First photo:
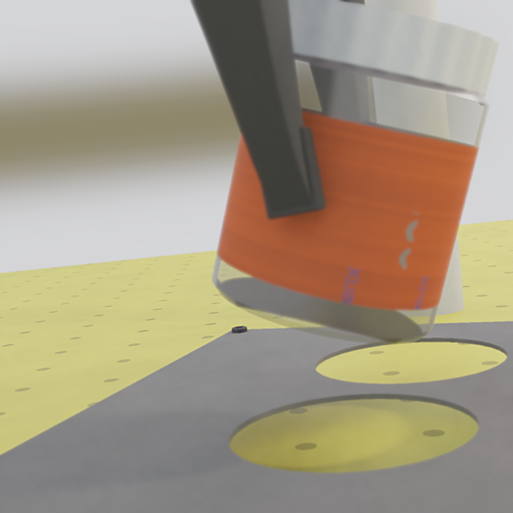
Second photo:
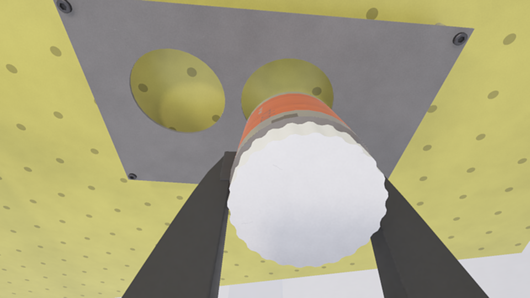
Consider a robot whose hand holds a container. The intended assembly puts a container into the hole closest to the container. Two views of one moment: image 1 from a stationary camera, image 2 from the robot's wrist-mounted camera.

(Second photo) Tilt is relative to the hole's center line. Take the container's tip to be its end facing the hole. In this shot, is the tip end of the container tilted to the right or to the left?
It's tilted to the left.
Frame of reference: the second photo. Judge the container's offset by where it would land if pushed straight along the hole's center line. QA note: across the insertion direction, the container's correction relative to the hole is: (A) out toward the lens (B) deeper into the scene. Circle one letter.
A
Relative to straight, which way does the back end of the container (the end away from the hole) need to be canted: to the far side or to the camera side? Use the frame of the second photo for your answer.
Far side
